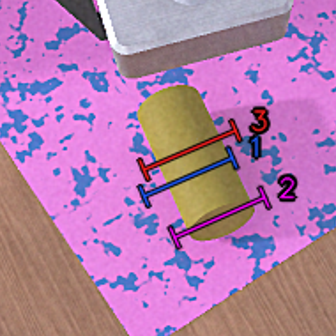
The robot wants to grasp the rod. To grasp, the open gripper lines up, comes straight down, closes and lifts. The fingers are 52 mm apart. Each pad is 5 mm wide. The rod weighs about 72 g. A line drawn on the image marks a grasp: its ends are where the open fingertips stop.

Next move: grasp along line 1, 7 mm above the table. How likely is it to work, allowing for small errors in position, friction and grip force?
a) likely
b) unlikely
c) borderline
a
